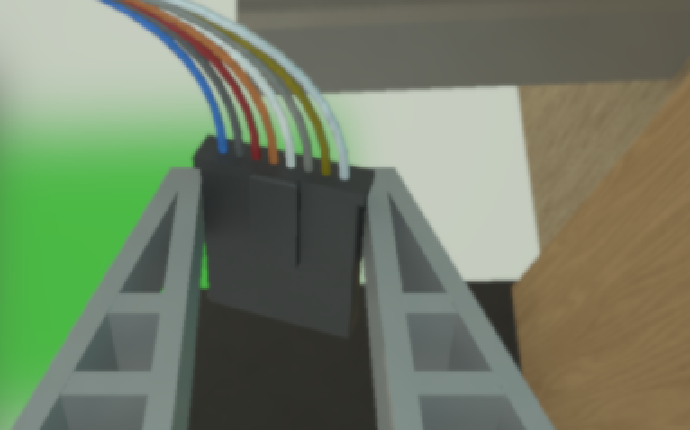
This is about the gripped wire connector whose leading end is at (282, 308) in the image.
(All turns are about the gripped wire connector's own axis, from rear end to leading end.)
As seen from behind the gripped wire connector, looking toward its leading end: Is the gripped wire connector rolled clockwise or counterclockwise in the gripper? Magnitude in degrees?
clockwise, 19°

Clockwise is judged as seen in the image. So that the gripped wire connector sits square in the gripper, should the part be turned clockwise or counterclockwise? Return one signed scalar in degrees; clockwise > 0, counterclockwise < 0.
-19

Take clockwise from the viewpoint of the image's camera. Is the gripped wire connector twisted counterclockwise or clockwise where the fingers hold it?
clockwise
